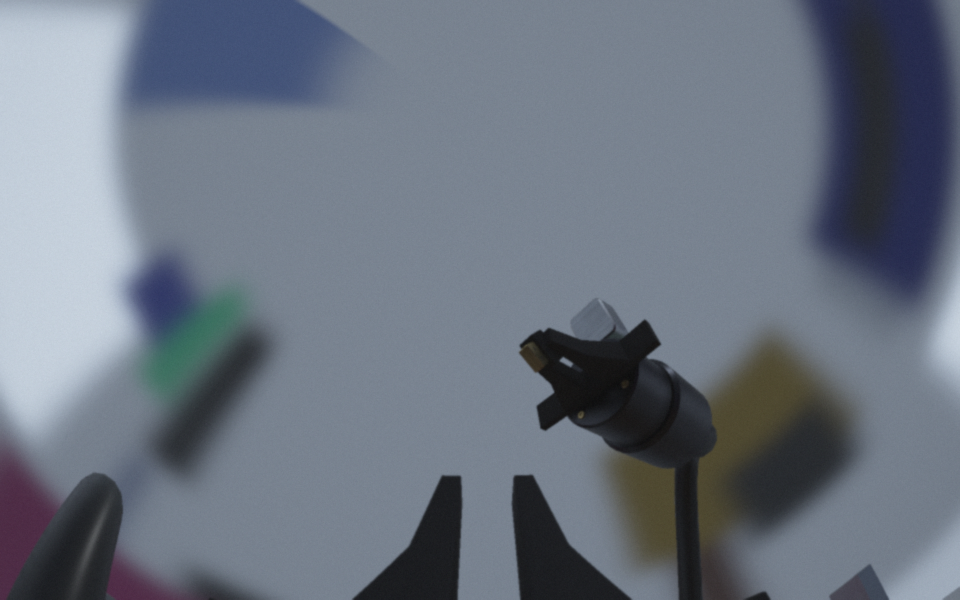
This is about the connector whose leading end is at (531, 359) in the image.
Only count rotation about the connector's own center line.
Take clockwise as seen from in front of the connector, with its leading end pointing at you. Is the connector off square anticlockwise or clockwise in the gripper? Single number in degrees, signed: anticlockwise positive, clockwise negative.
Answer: 0
